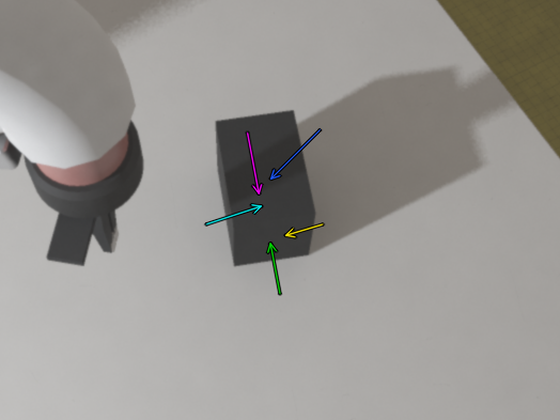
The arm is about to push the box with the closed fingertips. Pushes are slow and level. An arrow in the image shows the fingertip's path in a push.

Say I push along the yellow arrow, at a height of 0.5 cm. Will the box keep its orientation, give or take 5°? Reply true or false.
false

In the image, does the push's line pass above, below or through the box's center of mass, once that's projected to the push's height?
Below it

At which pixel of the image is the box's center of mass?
(263, 189)

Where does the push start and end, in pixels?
From (322, 224) to (285, 235)
